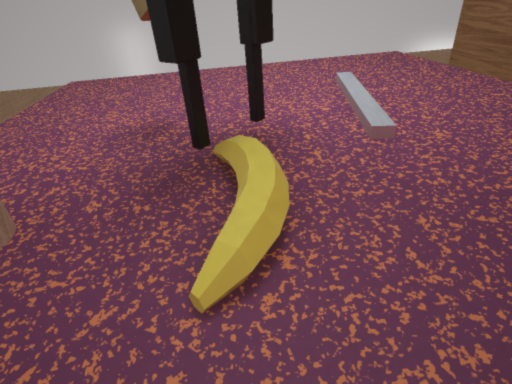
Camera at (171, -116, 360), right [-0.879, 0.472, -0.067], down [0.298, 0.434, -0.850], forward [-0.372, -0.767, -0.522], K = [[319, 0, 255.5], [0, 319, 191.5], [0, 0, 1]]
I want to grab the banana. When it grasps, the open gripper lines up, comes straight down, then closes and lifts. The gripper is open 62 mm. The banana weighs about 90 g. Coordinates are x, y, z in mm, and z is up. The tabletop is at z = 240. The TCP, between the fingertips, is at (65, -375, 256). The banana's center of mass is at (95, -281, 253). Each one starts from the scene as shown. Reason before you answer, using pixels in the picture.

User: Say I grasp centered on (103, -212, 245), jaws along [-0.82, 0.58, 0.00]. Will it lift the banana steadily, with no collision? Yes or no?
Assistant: Open fingertips: (240, 261) and (366, 265)
Their height above the table: 5 mm
Way in: a finger hits the banana at (235, 224).
Answer: No

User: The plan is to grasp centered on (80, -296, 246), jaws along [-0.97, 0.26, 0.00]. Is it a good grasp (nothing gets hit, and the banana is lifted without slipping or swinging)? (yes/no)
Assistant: Open fingertips: (217, 188) and (300, 173)
Their height above the table: 6 mm
Way in: clear.
The fingers overlap it by 23 mm from their tips.
Width at the pads: 32 mm
Once gripped, the pads press on it head-on.
Weight: about 90 g
Center of mass: (250, 187), 23 mm horizontally from the middle of where it's gripped
The pads can hold that.
Answer: yes

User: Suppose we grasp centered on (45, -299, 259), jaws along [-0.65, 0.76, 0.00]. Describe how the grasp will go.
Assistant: Open fingertips: (259, 147) and (340, 154)
Their height above the table: 19 mm
Way in: a finger hits the banana at (255, 139).
Answer: A finger hits the banana on the way in.

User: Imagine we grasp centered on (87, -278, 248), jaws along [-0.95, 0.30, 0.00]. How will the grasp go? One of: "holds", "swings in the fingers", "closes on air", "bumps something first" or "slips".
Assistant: Open fingertips: (218, 199) and (308, 185)
Their height above the table: 8 mm
Way in: clear.
The fingers overlap it by 21 mm from their tips.
Width at the pads: 33 mm
Once gripped, the pads press on it about 5° from head-on.
Weight: about 90 g
Center of mass: (250, 187), 8 mm horizontally from the middle of where it's gripped
The pads can hold that.
Answer: holds

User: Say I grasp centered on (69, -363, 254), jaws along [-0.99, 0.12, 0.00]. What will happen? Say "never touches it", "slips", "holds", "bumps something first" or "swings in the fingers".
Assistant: Open fingertips: (199, 145) and (266, 132)
Their height above the table: 14 mm
Way in: clear.
The fingers overlap it by 2 mm from their tips.
They meet a corner or a slope.
That's too steep for friction to hold.
Answer: slips

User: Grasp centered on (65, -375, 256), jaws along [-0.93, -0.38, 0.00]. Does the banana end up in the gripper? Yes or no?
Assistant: Open fingertips: (207, 143) and (253, 121)
Their height above the table: 16 mm
Way in: clear.
Between the pads: nothing. They close 2 mm short of it.
Answer: No
